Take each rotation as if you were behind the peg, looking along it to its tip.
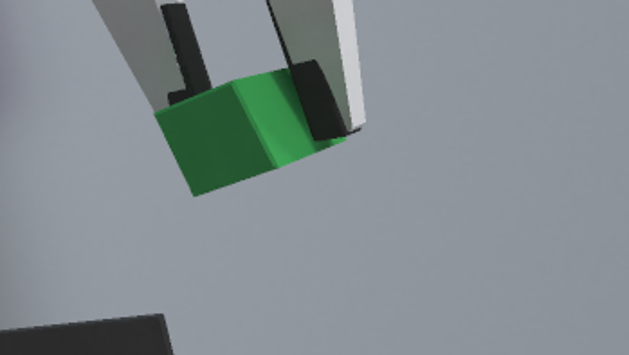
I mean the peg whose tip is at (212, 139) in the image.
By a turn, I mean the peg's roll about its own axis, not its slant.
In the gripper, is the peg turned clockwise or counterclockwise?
Clockwise

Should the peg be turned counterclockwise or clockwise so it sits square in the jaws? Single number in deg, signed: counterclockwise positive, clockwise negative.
9
